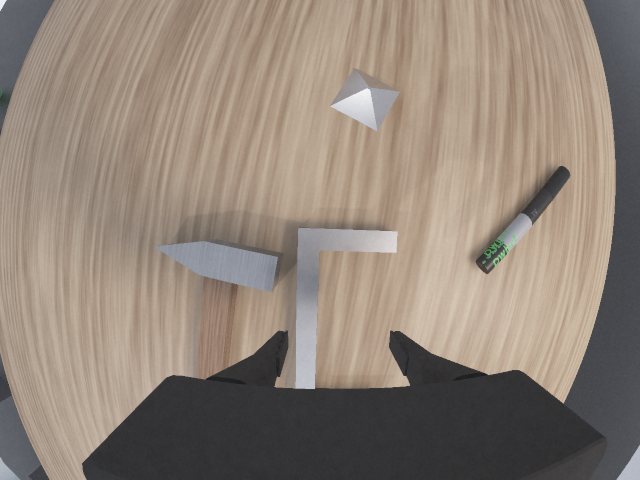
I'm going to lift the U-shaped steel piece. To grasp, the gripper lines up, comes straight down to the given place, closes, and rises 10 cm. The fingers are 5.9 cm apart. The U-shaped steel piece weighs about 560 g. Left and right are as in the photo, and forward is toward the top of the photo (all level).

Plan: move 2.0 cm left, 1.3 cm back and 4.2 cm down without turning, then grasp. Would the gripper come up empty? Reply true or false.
true

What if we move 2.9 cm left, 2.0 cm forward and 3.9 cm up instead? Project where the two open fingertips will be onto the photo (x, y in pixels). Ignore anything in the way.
(212, 327) and (345, 333)

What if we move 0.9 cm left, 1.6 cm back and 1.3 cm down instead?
(277, 353) and (368, 354)
